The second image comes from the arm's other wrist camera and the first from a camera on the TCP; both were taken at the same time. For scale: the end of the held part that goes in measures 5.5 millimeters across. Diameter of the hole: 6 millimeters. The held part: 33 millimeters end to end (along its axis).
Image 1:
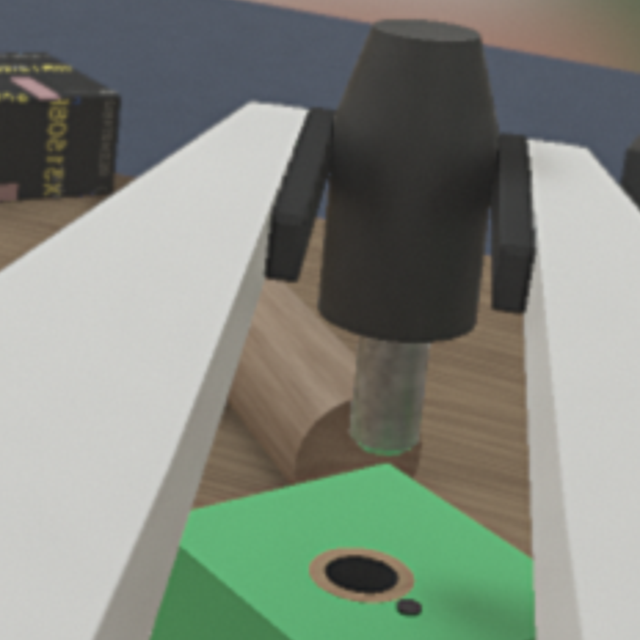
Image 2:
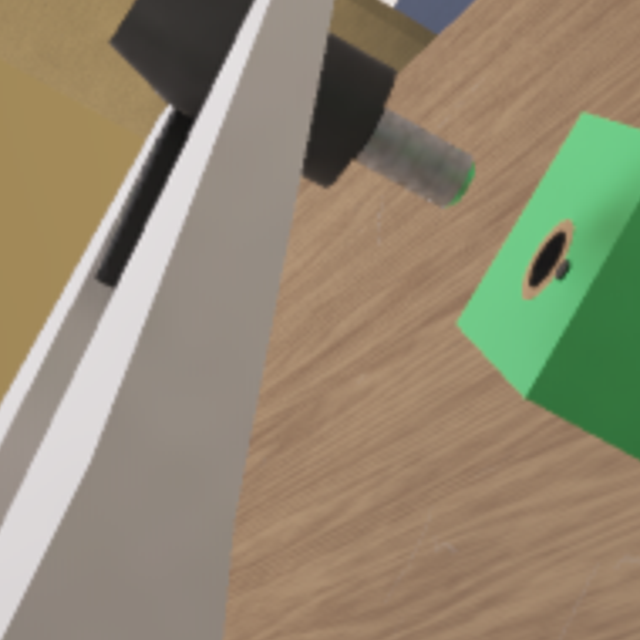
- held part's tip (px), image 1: x=383, y=444
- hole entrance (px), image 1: x=361, y=574
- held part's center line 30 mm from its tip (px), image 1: x=422, y=71
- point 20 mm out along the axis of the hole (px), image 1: x=394, y=338
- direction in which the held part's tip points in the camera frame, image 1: [-0.09, 0.96, 0.26]
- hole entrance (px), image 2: x=547, y=259
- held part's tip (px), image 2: x=464, y=186
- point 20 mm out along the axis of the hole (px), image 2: x=363, y=152
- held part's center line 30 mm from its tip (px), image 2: x=167, y=21
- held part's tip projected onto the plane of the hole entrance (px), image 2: x=553, y=238
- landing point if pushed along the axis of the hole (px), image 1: x=367, y=559
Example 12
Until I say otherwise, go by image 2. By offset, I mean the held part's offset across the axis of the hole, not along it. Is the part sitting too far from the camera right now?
Yes
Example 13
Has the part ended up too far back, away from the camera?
Yes
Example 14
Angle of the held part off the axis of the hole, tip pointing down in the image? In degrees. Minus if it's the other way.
-1
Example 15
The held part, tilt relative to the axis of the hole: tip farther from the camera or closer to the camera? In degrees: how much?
closer, 1°
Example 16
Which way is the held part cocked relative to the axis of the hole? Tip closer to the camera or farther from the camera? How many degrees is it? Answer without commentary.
closer, 1°
